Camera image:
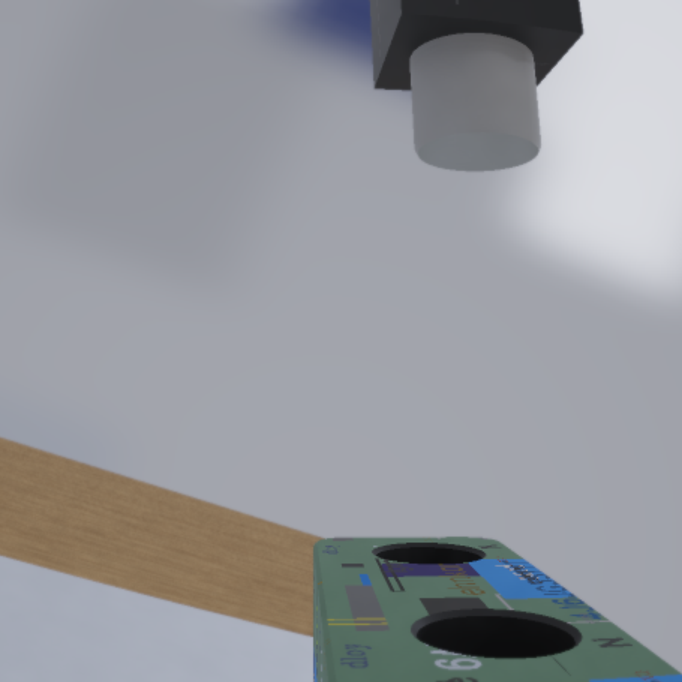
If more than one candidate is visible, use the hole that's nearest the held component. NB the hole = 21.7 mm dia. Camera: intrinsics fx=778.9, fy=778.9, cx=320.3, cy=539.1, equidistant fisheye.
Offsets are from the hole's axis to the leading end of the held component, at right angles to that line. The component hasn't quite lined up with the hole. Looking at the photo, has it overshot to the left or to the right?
It has overshot to the left.
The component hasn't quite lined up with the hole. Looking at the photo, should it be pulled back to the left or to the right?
It should be pulled back to the right.
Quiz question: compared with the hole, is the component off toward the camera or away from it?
Away from it
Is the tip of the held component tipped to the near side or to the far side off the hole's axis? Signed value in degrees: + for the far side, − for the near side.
-1
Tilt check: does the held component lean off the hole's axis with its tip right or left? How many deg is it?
2° right
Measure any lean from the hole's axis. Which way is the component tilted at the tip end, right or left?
Right
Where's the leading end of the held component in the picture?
[478, 153]
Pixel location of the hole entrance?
[496, 631]
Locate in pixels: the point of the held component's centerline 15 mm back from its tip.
[472, 67]
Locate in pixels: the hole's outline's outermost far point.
[496, 610]
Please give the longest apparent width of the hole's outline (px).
159
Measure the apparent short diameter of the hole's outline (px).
45
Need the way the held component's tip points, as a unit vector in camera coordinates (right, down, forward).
[0.02, 0.99, 0.15]
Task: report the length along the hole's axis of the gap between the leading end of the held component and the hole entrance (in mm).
69.0
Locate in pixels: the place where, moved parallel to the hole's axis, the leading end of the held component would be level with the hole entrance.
[474, 602]
